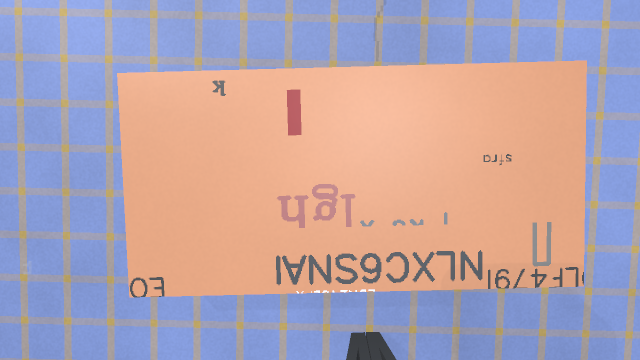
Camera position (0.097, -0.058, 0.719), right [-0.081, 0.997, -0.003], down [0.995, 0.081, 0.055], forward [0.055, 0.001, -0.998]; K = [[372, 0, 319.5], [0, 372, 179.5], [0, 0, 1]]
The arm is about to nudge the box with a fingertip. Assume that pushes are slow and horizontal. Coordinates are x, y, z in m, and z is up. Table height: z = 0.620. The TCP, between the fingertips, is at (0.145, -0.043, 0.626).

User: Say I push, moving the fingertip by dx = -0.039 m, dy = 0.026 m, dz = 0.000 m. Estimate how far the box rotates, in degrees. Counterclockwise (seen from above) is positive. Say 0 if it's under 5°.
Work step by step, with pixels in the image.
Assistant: The push goes from (365, 348) to (480, 205).
In the image, it goes mostly up.
The center of mass is at (349, 178).
The push's line passes right of the center of mass.
Pushing up, right of the center of mass, turns it counterclockwise.
Answer: 20

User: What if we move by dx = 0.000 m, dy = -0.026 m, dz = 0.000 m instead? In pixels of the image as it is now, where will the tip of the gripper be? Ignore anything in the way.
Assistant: (265, 340)
